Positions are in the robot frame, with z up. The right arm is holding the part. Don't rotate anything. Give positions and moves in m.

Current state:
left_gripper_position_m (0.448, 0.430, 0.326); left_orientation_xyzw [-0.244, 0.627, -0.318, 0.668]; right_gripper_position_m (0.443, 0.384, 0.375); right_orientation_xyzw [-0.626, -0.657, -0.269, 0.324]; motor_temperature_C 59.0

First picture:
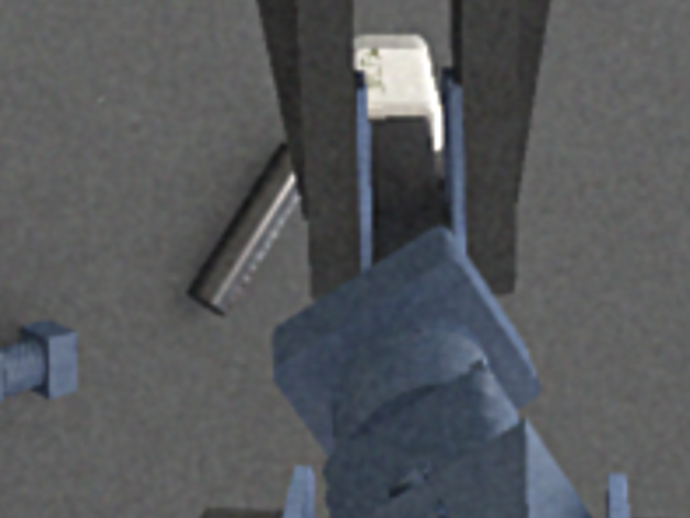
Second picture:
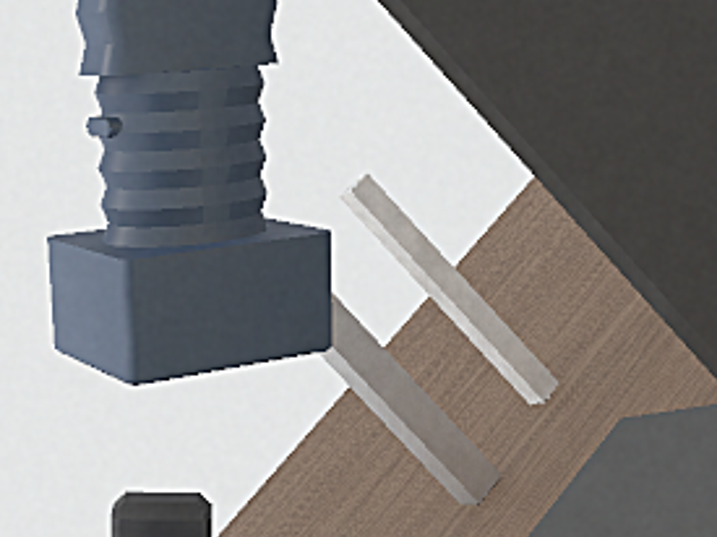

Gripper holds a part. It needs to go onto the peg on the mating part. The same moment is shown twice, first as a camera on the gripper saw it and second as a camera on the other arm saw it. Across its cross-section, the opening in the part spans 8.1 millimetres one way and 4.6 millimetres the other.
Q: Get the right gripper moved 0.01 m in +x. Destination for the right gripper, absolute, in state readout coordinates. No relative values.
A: (0.453, 0.384, 0.375)

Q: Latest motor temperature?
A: 59.0 C
